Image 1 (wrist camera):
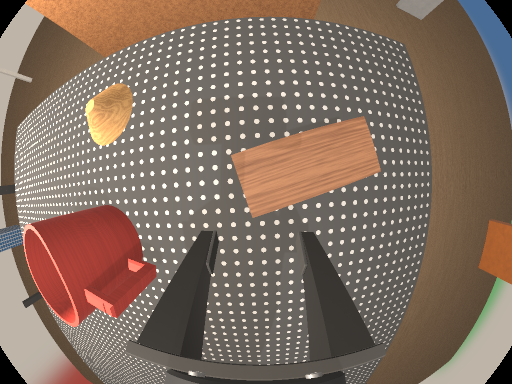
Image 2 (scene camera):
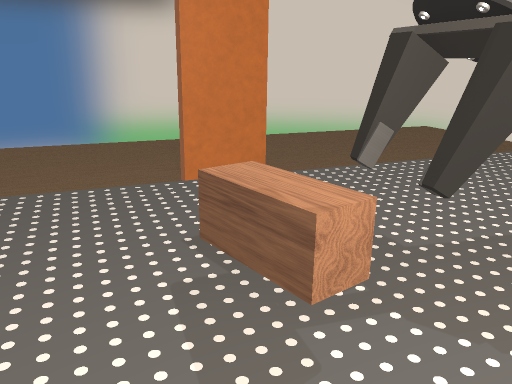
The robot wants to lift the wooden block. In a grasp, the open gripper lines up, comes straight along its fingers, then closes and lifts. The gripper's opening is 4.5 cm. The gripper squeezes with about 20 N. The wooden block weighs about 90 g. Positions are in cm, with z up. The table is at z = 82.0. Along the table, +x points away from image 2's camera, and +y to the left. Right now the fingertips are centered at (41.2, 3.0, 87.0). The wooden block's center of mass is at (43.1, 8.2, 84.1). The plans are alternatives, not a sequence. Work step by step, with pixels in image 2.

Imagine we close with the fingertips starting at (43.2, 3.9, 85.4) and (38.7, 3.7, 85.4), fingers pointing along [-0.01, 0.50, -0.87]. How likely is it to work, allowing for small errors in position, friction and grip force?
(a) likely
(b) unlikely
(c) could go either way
Open fingertips: (360, 196) and (389, 228)
Their height above the table: 3.4 cm
Way in: clear.
The fingers overlap it by 0.6 cm from their tips.
They meet a corner or a slope.
That's too steep for friction to hold.
Answer: b

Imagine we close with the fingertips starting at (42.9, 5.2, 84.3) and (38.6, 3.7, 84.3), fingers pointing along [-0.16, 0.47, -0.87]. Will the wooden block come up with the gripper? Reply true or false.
Open fingertips: (334, 218) and (387, 253)
Their height above the table: 2.3 cm
Way in: a finger hits the wooden block at (330, 208).
Answer: false
